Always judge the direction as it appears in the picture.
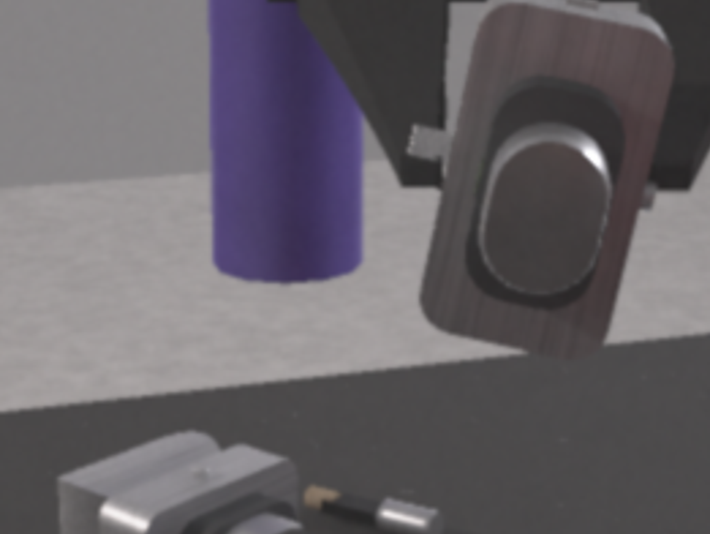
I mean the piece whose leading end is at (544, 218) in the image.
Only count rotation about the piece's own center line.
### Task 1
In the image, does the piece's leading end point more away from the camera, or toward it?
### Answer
toward
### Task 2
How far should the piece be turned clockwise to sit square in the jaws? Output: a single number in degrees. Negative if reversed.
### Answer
-11.9
